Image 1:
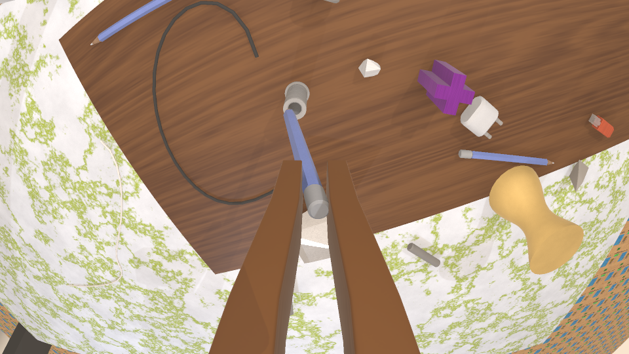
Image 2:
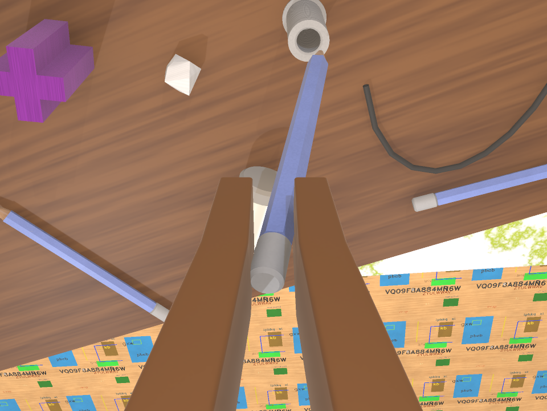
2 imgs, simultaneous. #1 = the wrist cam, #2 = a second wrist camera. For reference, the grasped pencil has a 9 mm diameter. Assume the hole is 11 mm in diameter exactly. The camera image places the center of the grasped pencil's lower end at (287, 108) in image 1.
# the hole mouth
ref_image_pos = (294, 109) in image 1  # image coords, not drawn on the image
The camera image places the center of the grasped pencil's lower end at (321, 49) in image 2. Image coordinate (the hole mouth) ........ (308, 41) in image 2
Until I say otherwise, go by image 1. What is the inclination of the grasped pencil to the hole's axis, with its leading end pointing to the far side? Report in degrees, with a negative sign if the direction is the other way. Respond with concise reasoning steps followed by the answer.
Leading end at (287, 108)
50 mm back along its center line: (293, 129)
If it were straight, that would be at (281, 136)
The difference has a component of 8.2 px to the near side
At about 1.38 px/mm, that's 8.2 / 1.38 = 5.9 mm
Its tail end leans asin(5.9 / 50) = 7° that way, so its leading end points to the far side
Answer: +7
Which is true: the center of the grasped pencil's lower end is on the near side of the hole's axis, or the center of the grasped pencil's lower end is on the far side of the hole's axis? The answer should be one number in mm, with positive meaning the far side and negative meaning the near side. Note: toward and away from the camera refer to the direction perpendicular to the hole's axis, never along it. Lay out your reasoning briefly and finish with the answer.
Image 1: leading end at (287, 108), hole at (294, 109)
Image 2: leading end at (321, 49), hole at (308, 41)
Let g be the gap along the axis, d the offset away from image 1's camera, and s the offset to the right in image 1
s ≈ -5.7 mm
In image 1 it looks 0.6 mm out along the axis: 0.36 g + 0.93 d + 0.03 s = 0.6
In image 2 it looks 4.7 mm out along the axis: 0.28 g - 0.87 d - 0.4 s = 4.7
Solving: g = 5.1 mm, d = -1.1 mm
Answer: -1.1
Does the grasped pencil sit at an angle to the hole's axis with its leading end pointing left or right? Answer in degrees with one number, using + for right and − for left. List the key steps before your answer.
Leading end at (287, 108)
50 mm back along its center line: (293, 129)
If it were straight, that would be at (281, 136)
The difference has a component of 10.8 px right
At about 1.53 px/mm, that's 10.8 / 1.53 = 7.1 mm
Its tail end leans asin(7.1 / 50) = 8° that way, so its leading end points left
Answer: -8
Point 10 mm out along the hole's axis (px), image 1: (293, 113)
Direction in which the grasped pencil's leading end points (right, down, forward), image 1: [-0.16, -0.46, 0.87]
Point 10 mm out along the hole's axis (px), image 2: (310, 47)
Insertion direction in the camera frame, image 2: [0.00, -0.54, 0.84]
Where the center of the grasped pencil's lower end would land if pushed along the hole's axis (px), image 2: (320, 46)
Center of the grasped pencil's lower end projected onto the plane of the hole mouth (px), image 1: (287, 106)
